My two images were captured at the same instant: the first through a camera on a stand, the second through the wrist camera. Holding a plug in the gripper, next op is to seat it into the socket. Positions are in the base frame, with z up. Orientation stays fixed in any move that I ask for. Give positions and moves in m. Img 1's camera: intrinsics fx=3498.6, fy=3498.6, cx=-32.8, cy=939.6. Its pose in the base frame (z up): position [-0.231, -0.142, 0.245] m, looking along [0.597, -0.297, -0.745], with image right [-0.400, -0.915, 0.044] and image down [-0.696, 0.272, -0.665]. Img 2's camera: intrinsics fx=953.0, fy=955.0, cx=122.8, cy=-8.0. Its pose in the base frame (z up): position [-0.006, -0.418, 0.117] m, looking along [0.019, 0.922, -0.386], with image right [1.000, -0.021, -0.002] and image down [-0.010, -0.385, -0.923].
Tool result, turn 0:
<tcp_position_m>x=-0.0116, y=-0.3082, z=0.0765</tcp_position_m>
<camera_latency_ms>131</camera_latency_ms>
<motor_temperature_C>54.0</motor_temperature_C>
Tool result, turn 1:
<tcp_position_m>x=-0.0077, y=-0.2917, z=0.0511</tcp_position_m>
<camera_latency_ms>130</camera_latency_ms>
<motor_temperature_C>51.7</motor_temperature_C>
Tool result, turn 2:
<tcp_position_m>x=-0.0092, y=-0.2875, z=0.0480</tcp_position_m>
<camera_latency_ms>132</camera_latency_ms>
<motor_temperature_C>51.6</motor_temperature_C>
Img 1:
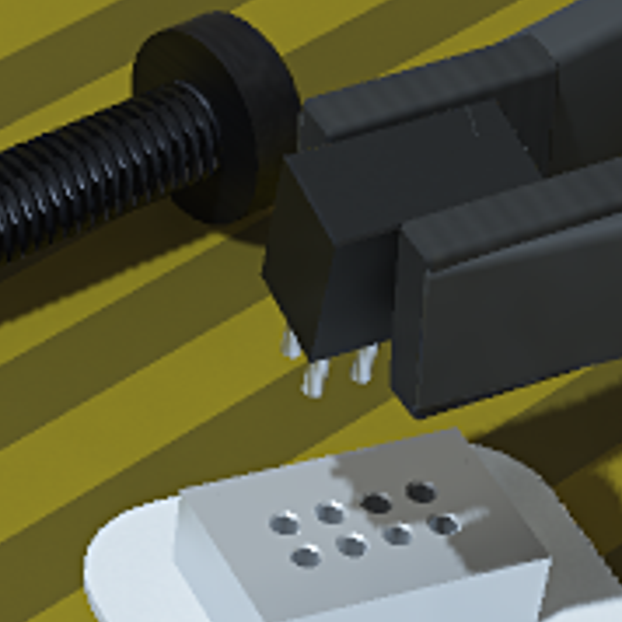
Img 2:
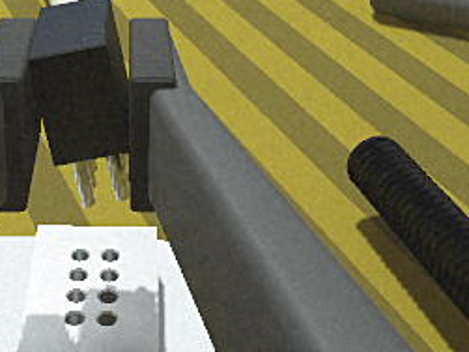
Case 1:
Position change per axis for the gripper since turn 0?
x=0.0024, y=0.0207, z=-0.0285

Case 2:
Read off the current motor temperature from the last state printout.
51.6 C

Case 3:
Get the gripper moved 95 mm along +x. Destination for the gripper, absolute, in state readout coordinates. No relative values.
x=0.0858, y=-0.2875, z=0.0480
